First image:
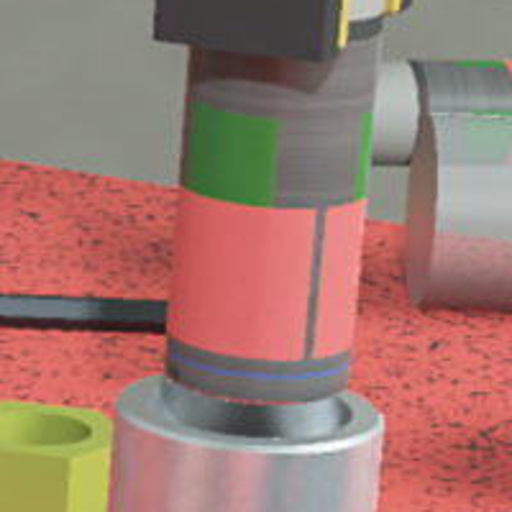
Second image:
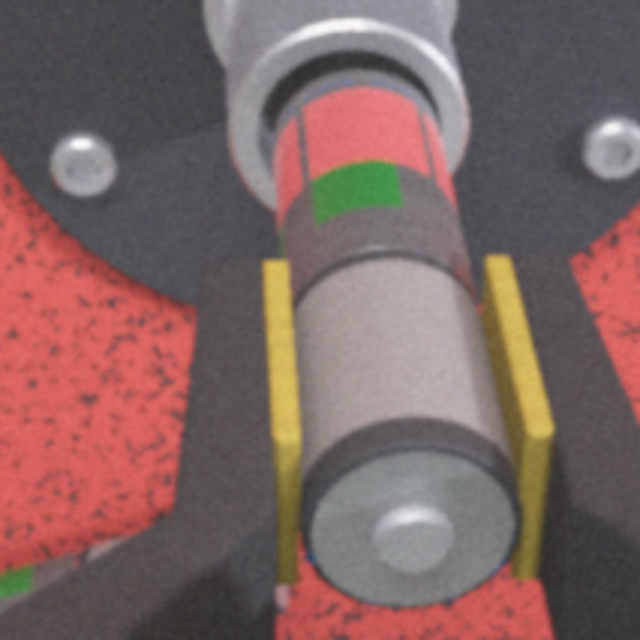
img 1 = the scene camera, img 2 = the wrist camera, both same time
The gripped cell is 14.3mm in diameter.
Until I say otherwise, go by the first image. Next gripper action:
It's lined up and straight, so guide it straight in.
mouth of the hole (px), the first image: [249, 406]
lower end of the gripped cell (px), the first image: [255, 379]
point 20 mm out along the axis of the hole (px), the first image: [271, 153]
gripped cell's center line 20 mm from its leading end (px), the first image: [277, 125]
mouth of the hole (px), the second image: [349, 133]
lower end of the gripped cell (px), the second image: [355, 142]
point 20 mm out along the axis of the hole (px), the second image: [366, 259]
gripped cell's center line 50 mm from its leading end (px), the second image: [412, 532]
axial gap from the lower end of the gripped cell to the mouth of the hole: 0.0023 m
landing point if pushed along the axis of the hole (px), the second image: [353, 128]
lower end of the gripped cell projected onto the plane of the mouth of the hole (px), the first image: [252, 408]
